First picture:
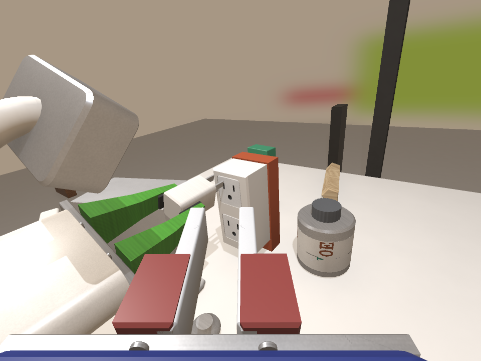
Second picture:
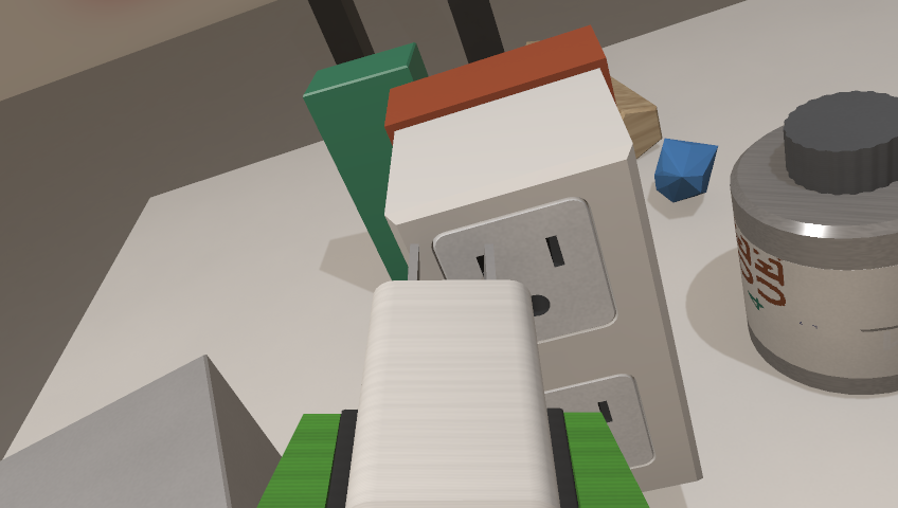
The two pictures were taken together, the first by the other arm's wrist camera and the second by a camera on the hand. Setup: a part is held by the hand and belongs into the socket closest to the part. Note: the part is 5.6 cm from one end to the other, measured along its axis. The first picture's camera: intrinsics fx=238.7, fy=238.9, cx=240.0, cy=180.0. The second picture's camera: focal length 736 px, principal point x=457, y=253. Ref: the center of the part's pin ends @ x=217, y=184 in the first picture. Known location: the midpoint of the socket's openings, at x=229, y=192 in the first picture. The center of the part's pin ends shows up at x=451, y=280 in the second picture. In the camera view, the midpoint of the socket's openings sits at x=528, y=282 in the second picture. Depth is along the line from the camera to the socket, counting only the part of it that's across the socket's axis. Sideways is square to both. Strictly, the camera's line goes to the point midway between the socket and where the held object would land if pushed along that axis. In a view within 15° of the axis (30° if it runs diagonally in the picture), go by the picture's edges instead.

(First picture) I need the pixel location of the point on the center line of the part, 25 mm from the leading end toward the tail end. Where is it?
x=199, y=194

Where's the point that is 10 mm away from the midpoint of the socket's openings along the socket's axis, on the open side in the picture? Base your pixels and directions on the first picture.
x=222, y=196

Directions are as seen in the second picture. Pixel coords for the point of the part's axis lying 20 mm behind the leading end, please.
x=452, y=360

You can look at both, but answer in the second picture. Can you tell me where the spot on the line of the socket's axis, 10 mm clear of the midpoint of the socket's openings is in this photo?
x=533, y=318

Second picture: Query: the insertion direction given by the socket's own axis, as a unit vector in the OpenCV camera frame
[-0.01, -0.59, 0.81]

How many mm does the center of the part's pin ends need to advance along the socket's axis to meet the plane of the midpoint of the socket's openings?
1.9 mm

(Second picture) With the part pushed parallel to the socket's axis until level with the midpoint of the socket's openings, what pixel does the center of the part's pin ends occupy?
x=451, y=273

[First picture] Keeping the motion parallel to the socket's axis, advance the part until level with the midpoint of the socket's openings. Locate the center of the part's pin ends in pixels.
x=219, y=183

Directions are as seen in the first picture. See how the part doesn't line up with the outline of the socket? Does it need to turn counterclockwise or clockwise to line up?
counterclockwise

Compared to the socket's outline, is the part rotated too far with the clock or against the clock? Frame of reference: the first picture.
with

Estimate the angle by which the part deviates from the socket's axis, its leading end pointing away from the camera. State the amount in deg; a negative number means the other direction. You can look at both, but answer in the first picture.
-0.5

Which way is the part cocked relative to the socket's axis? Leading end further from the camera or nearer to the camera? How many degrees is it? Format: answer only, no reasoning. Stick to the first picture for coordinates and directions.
0.5 deg nearer

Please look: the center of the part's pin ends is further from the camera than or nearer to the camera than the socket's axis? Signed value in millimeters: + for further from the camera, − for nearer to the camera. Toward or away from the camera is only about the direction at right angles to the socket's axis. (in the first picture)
6.9

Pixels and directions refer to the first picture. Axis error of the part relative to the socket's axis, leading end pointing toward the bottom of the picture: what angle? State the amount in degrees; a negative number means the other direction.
-0.1
